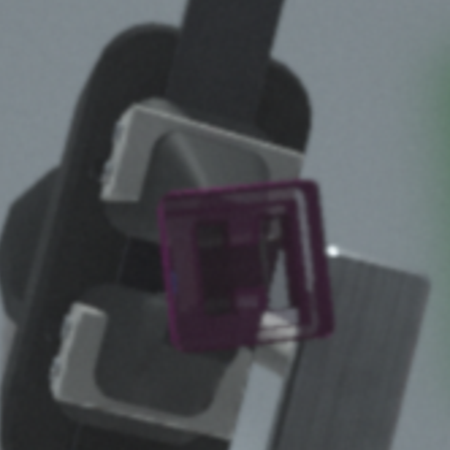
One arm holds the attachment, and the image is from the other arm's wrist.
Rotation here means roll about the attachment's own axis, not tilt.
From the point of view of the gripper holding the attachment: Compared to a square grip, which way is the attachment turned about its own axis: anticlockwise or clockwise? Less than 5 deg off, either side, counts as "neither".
Clockwise
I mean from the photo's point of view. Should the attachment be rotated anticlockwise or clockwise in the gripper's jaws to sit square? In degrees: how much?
Clockwise, 21 deg
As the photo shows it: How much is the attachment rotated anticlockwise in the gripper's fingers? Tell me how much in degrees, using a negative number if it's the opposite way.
21
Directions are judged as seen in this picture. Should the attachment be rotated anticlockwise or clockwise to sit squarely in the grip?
Clockwise
